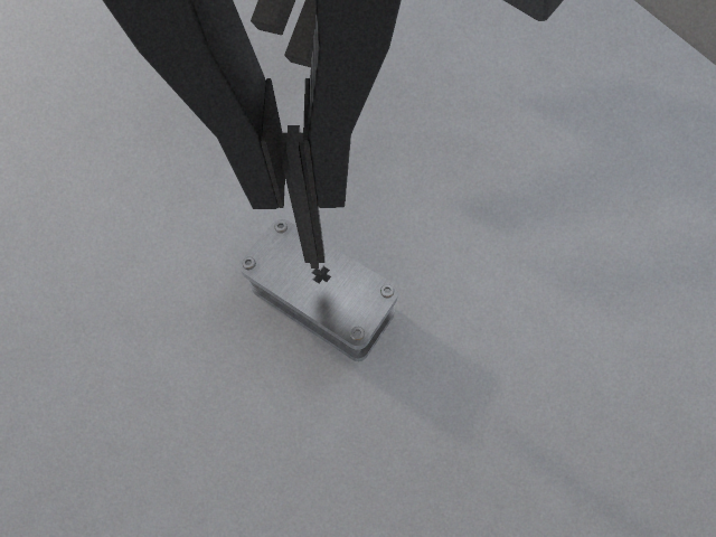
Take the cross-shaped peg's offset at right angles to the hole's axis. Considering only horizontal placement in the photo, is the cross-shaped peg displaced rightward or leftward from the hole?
It's displaced leftward.
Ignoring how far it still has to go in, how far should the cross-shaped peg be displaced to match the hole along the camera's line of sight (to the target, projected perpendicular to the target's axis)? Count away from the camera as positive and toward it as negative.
+4.3 mm
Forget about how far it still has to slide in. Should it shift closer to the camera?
No
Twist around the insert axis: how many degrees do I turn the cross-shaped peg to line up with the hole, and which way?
35.8°, clockwise
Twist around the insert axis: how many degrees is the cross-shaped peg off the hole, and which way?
35.8°, counterclockwise
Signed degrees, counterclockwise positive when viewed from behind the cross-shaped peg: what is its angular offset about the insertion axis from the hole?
+35.8
